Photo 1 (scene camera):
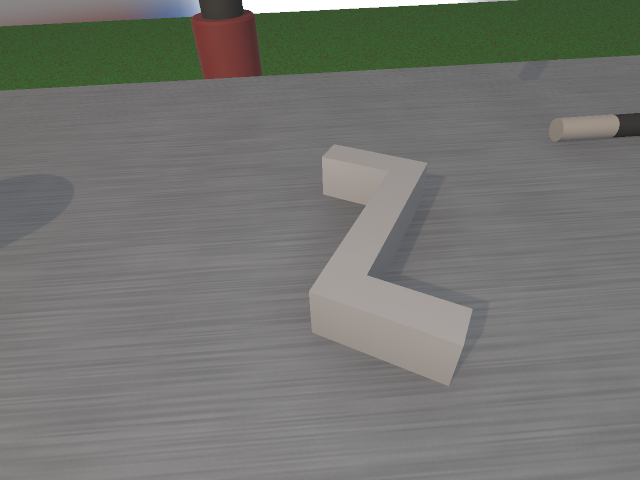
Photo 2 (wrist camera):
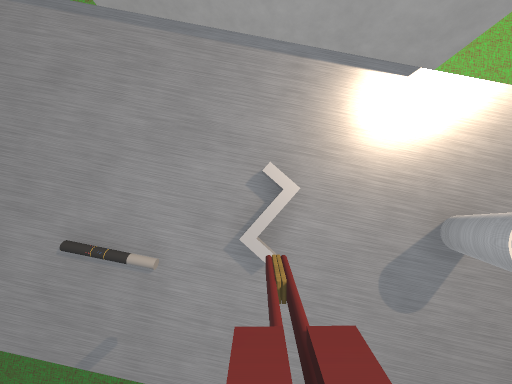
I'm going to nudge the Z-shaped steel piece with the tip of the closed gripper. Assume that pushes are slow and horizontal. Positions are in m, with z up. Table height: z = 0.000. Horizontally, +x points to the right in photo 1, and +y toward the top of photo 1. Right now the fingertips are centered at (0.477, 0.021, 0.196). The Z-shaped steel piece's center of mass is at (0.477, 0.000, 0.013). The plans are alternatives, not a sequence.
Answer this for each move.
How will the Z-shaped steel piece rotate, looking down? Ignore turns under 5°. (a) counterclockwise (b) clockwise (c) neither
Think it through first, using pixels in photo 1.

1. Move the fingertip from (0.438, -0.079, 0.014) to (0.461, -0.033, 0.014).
Center of mass: (377, 236)
Path: (287, 389) to (347, 284)
The line of the push goes through the center of mass.
That leaves almost no lever to turn it.
Answer: c

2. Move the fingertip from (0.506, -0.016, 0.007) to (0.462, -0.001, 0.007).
Center of mass: (377, 236)
Path: (442, 267) to (346, 247)
Looking along the push, its line passes 0.005 m left of the center of mass.
Pushing on the left turns it clockwise.
Answer: b

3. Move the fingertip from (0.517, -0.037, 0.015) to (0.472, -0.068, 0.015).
Center of mass: (377, 236)
Path: (485, 289) to (385, 356)
Looking along the push, its line passes 0.053 m left of the center of mass.
Pushing on the left turns it clockwise.
Answer: b
